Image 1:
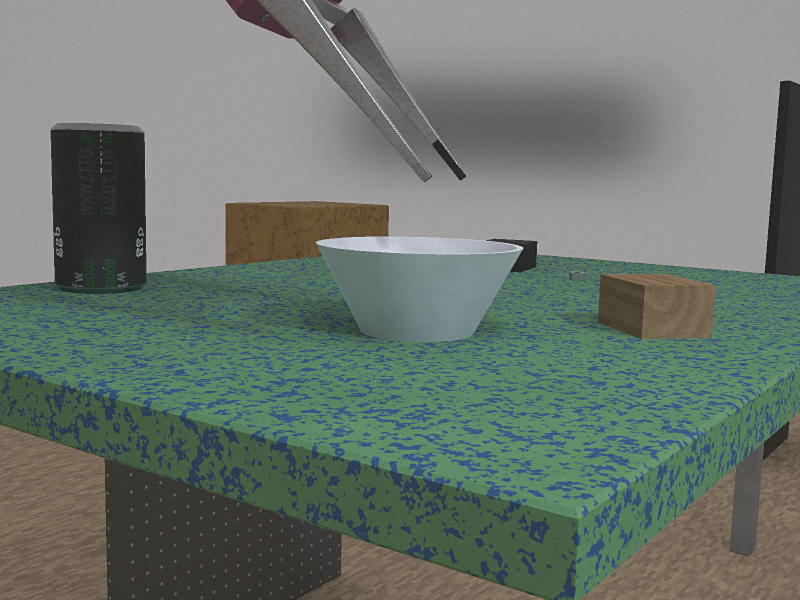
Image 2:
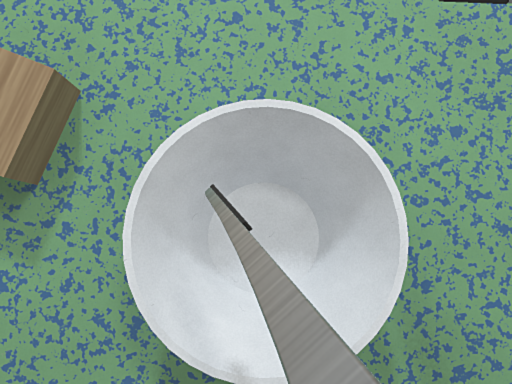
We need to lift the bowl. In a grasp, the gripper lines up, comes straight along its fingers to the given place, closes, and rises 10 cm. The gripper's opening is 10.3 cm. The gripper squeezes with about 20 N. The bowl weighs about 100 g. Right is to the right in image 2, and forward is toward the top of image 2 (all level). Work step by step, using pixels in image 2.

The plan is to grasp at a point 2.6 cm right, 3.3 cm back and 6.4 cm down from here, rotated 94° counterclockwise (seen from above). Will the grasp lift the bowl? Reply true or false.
Open fingertips: (285, 127) and (439, 275)
Their height above the table: 2.7 cm
Way in: clear.
The fingers overlap it by 1.5 cm from their tips.
They only catch its edge, so the first finger pushes it aside.
Answer: false
